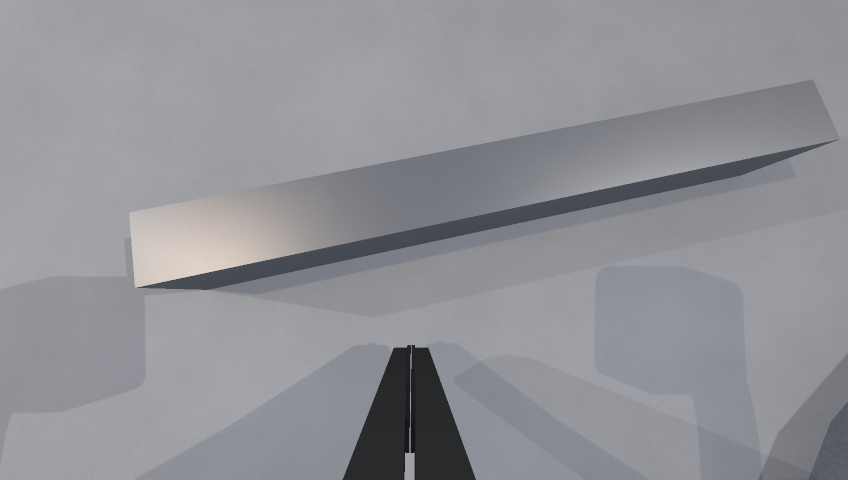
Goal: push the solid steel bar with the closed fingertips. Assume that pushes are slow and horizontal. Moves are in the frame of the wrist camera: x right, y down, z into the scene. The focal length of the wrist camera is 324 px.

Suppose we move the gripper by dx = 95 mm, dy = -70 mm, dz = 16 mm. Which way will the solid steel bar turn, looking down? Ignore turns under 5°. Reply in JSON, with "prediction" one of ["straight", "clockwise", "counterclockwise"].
{"prediction": "counterclockwise"}
